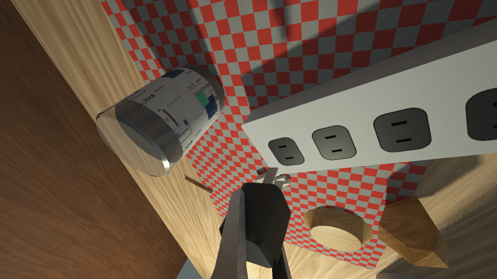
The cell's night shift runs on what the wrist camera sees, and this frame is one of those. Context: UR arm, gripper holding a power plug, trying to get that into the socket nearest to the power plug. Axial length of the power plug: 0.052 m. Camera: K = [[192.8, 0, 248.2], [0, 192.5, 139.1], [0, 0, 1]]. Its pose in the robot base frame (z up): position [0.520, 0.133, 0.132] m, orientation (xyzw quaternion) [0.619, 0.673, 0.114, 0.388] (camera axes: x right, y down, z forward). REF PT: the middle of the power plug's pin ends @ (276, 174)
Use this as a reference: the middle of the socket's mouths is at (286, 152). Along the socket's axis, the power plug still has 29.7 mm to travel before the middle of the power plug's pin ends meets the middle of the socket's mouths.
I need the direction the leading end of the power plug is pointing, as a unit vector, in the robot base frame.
[0.04, 0.01, -1.00]

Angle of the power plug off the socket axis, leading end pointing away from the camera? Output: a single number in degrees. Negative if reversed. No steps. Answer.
2

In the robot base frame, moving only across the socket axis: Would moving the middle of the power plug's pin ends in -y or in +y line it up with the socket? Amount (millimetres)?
-y, 0.8 mm

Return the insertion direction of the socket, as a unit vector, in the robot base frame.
[0.00, 0.00, -1.00]

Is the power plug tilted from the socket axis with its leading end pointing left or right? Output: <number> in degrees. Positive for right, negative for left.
1

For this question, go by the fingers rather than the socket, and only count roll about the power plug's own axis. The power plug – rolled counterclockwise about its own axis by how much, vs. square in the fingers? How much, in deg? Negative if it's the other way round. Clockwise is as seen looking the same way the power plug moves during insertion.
-13

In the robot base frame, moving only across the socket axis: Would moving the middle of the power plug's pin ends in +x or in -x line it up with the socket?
+x

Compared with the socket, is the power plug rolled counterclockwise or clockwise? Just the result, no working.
clockwise

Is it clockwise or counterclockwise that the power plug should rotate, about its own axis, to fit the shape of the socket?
counterclockwise

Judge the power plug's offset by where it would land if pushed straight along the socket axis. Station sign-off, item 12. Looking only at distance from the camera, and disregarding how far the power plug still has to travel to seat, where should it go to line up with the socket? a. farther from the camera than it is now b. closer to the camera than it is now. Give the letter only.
a
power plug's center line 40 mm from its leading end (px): (254, 229)
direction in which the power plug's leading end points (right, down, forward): [0.39, -0.61, 0.69]
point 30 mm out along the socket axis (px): (275, 181)
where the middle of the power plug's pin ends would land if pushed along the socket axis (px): (287, 145)
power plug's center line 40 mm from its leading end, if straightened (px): (255, 230)
